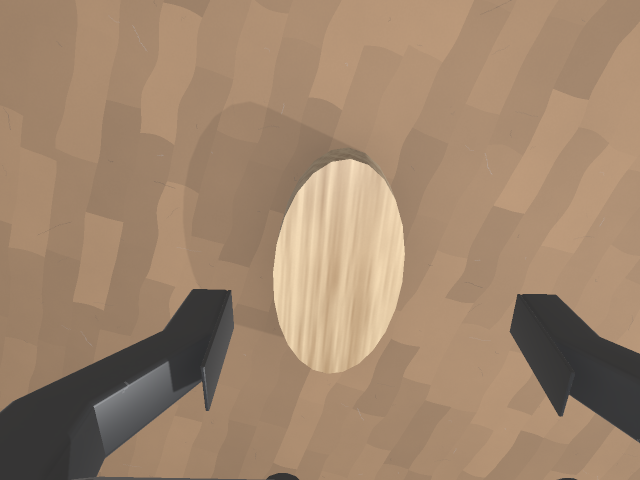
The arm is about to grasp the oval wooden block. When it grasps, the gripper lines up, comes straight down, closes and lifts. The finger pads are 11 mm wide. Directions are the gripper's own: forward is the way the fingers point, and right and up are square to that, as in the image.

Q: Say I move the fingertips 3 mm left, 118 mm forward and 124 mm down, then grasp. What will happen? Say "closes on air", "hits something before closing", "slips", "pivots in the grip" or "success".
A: closes on air
